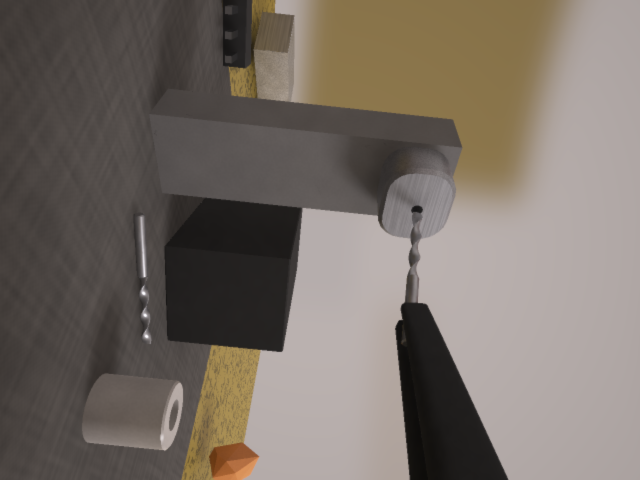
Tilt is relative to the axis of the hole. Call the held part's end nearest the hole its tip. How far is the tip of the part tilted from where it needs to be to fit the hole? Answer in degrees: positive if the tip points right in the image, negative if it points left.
+9°

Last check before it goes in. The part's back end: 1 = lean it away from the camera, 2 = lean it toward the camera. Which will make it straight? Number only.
2

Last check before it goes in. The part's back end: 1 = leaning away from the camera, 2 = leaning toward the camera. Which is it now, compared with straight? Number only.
1

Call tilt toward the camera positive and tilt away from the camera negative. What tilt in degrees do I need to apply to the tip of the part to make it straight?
-3°
